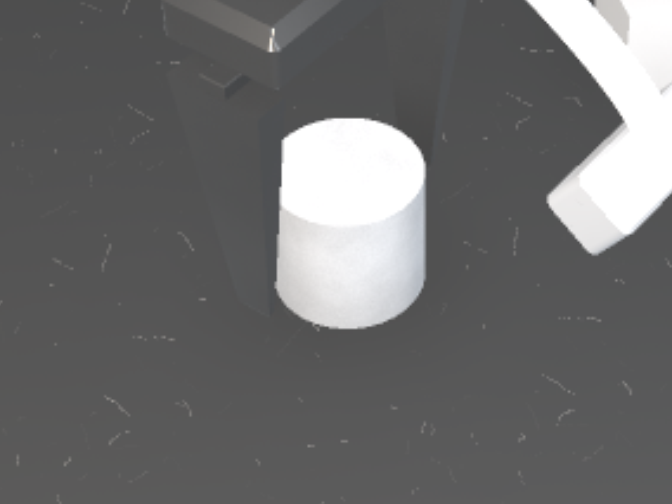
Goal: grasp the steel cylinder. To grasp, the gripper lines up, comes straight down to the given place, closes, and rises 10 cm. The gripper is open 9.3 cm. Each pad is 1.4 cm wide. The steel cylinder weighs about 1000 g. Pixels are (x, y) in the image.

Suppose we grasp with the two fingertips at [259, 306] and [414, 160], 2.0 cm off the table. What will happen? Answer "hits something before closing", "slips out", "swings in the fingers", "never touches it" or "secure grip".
secure grip
